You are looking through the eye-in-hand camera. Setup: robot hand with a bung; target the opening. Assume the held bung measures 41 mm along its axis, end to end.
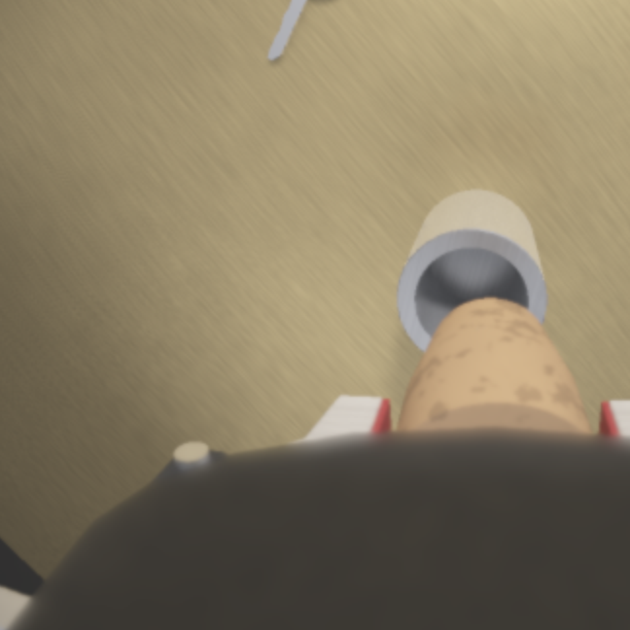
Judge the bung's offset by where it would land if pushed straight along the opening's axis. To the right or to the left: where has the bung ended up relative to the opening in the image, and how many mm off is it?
To the right, 4.9 mm

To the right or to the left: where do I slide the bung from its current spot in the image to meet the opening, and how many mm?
To the left, 4.9 mm

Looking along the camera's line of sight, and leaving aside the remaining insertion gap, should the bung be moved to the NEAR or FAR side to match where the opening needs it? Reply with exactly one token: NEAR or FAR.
FAR

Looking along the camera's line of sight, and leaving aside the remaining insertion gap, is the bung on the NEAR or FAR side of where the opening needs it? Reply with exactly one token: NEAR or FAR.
NEAR

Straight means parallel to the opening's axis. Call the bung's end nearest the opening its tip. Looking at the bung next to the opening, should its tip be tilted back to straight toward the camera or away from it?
Its tip should be tilted back away from the camera.

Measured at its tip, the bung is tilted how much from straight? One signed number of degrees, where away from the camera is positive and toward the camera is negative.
-4.3°

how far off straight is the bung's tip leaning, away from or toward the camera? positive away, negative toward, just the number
-4.3°
